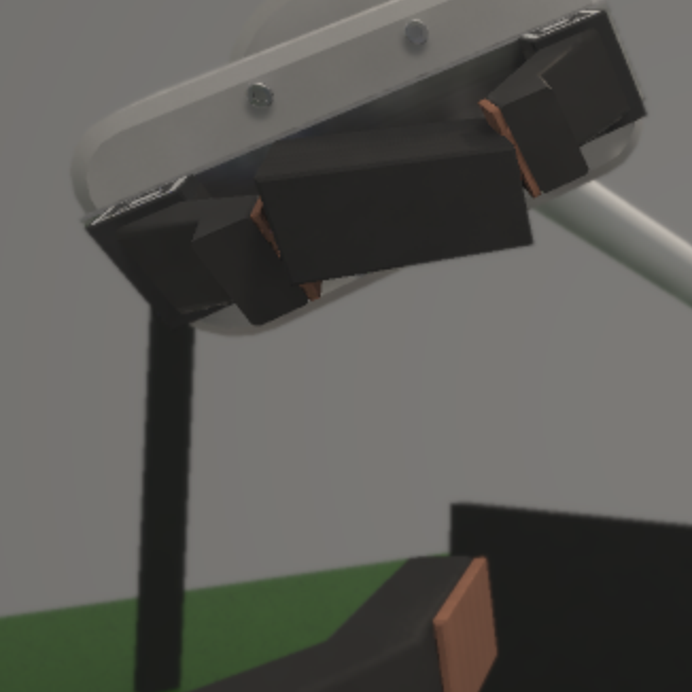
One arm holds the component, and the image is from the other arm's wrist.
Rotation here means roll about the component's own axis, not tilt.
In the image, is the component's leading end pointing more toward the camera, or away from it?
Toward
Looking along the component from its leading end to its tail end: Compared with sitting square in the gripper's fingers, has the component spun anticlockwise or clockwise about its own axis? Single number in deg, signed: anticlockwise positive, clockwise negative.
-16
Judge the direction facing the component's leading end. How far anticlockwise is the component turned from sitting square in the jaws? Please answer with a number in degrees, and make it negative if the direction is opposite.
-16
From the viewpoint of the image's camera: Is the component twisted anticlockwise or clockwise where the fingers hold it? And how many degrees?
Clockwise, 16°
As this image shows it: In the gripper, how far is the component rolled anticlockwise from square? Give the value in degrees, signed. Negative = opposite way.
-16
